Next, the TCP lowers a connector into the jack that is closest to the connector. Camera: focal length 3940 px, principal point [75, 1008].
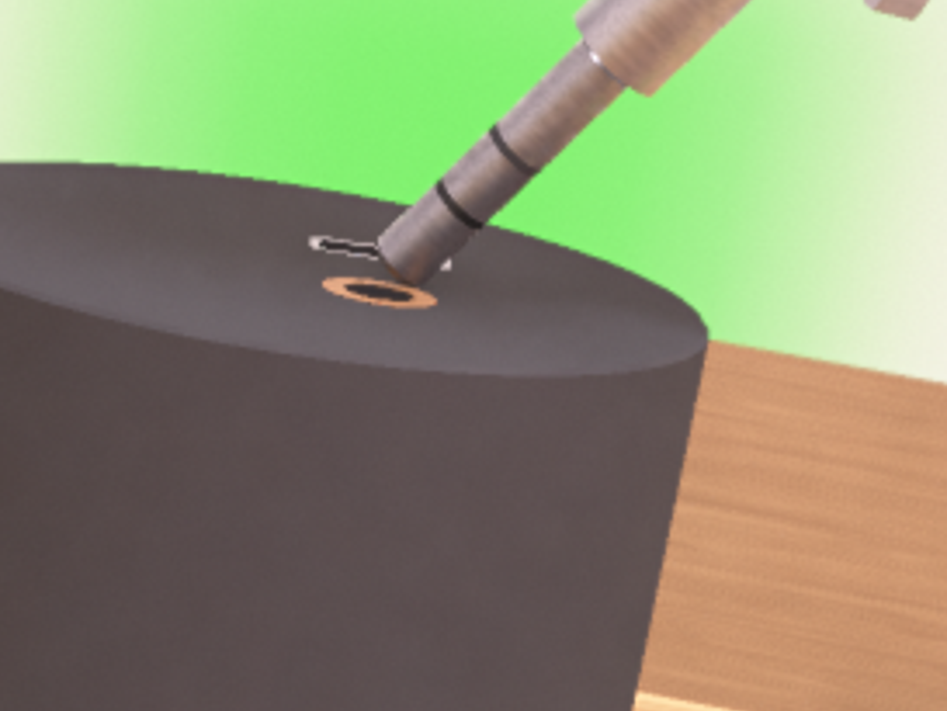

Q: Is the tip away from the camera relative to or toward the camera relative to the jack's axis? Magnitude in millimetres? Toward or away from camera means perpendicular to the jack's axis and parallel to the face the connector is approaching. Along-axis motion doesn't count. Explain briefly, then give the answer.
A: Tip at [394, 268], jack at [379, 292]
Gap along the axis ≈ 1.4 mm
Pushed straight in, it lands at [392, 282]
Its miss has a component of 12.6 px away from the camera
Scale that way ≈ 1.99 px/mm
Offset = 12.6 / 1.99 = 6.3 mm
Final answer: Away, 6.3 mm

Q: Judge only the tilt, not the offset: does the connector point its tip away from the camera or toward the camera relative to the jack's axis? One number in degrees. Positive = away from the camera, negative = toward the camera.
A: 12

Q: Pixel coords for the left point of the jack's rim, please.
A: [343, 286]

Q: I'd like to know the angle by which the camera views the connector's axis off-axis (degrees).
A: 72°

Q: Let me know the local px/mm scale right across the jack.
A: 10.3

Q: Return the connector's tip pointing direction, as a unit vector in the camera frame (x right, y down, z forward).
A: [-0.65, 0.58, 0.48]

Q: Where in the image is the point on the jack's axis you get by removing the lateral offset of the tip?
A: [381, 278]
